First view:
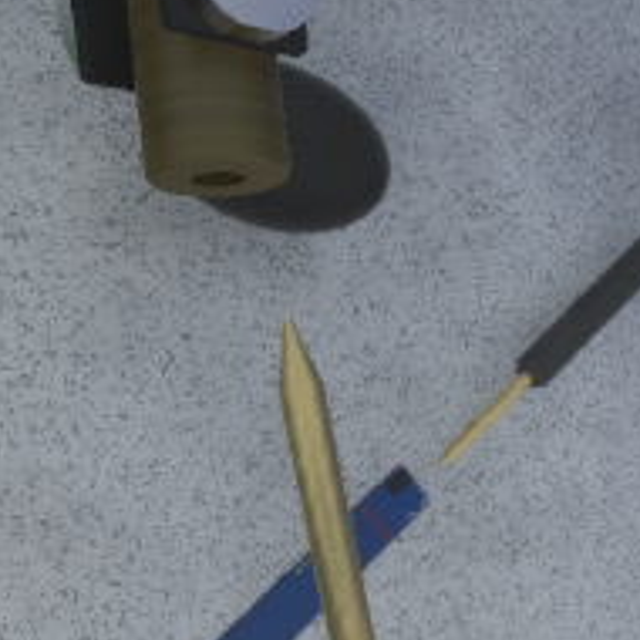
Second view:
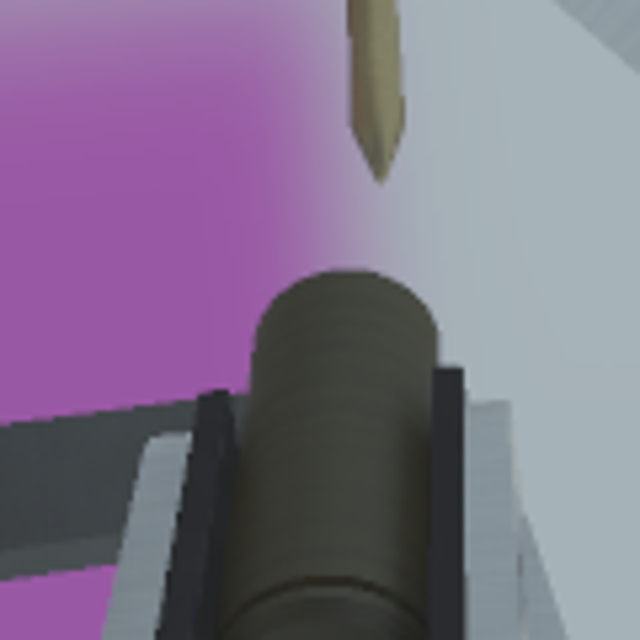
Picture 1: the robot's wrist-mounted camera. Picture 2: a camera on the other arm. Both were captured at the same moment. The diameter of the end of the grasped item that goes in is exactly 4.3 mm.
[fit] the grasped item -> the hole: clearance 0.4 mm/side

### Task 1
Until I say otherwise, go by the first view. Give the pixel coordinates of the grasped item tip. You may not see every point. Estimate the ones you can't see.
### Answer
x=287, y=319
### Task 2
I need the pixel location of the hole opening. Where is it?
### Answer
x=218, y=179
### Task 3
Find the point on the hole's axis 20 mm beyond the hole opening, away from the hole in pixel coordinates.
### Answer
x=240, y=394
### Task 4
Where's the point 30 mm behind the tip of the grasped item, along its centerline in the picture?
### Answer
x=350, y=631
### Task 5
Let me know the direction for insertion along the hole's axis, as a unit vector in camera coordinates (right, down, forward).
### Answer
[-0.11, -0.99, 0.03]
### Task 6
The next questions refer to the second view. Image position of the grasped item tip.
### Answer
x=380, y=182
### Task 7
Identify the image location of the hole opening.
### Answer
x=347, y=346
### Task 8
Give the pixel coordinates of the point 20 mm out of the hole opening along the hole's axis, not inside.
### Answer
x=357, y=183
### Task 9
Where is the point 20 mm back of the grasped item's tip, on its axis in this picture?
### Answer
x=373, y=20
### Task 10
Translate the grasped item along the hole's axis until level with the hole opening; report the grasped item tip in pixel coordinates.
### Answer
x=375, y=290
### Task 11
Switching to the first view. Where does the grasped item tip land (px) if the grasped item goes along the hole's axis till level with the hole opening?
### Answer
x=272, y=178
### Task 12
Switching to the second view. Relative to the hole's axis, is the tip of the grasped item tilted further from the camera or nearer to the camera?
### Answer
Further
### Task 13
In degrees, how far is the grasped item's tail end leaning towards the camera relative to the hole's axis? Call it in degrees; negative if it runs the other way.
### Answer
7.9
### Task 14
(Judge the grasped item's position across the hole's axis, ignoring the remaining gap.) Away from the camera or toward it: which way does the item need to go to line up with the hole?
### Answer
away
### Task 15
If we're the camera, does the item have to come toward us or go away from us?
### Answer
away from us
